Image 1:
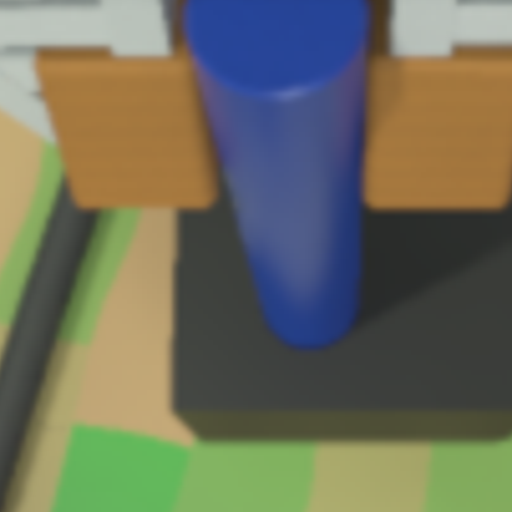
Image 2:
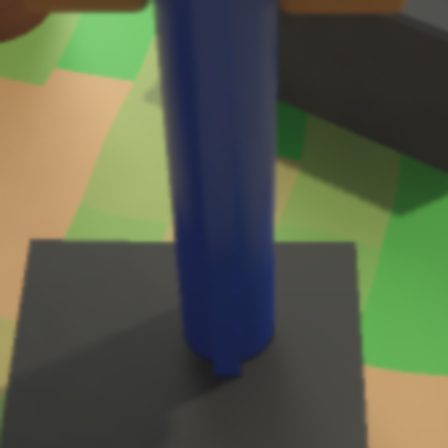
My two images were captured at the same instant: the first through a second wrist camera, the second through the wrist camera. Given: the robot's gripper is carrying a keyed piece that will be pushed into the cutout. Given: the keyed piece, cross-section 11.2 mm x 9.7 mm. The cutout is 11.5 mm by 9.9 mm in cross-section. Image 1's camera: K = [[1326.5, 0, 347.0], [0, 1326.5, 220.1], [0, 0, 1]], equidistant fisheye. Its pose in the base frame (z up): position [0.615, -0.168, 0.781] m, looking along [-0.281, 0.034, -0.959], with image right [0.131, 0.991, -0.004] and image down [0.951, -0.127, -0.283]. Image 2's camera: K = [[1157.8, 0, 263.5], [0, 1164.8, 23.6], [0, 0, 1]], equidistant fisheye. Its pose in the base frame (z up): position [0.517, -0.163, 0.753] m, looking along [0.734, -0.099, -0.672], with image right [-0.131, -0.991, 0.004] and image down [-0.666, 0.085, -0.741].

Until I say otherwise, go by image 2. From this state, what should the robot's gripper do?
It's lined up and straight, so slide it straight in.
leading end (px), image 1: [310, 301]
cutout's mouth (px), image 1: [309, 302]
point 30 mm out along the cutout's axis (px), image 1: [298, 218]
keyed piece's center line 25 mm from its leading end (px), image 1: [302, 235]
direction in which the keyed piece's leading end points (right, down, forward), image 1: [0.00, 0.28, 0.96]
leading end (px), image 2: [228, 325]
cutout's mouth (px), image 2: [228, 325]
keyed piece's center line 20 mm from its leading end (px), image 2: [223, 207]
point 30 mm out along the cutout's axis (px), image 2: [221, 135]
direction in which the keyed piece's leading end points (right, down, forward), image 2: [0.00, 0.74, 0.67]
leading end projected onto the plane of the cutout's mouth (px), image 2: [228, 326]
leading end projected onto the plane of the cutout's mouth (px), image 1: [310, 302]
